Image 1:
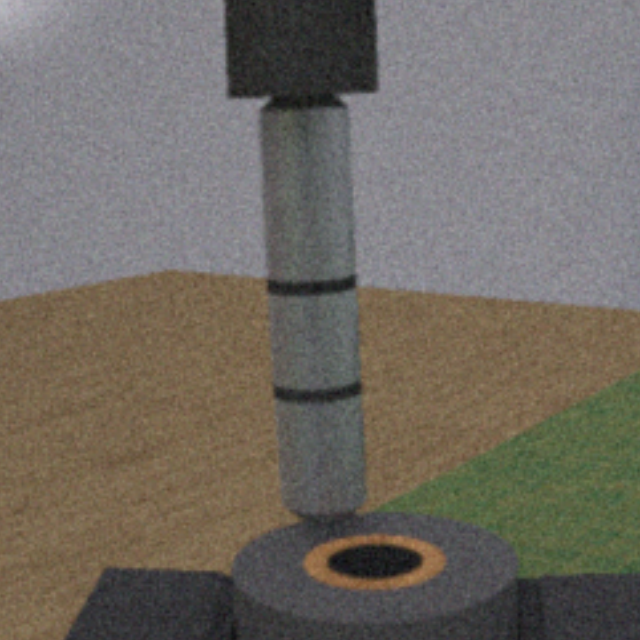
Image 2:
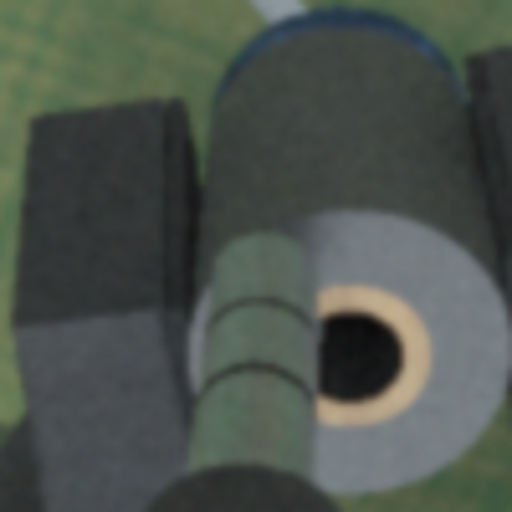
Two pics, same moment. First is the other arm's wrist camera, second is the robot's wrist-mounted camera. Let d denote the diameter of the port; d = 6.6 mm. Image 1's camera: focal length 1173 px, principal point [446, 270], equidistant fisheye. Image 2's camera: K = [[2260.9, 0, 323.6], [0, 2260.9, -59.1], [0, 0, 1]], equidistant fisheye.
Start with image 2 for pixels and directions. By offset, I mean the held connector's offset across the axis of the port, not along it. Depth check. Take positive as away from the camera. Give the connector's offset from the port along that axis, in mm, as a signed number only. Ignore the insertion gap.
-6.2
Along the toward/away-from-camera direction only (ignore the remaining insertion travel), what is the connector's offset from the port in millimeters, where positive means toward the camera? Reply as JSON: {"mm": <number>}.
{"mm": 6.2}
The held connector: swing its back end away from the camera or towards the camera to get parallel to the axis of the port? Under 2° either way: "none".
none
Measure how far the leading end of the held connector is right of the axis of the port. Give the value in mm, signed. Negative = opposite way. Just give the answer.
-4.9
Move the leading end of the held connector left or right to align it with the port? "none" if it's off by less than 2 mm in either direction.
Right
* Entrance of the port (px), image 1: [374, 561]
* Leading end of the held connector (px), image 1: [325, 511]
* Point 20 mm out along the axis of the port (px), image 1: [366, 268]
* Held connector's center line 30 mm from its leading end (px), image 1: [303, 95]
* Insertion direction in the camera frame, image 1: [0.01, 0.99, 0.15]
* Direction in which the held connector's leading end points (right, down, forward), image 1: [0.03, 0.99, 0.14]
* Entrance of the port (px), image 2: [350, 357]
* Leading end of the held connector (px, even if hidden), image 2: [266, 274]
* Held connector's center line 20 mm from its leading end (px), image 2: [253, 449]
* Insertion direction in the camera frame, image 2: [-0.01, -0.31, 0.95]
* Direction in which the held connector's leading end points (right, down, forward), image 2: [0.01, -0.31, 0.95]
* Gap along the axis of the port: 1.1 mm
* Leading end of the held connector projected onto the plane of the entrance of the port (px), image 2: [266, 266]
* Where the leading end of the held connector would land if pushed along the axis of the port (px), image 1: [325, 525]
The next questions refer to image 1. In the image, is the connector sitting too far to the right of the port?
No
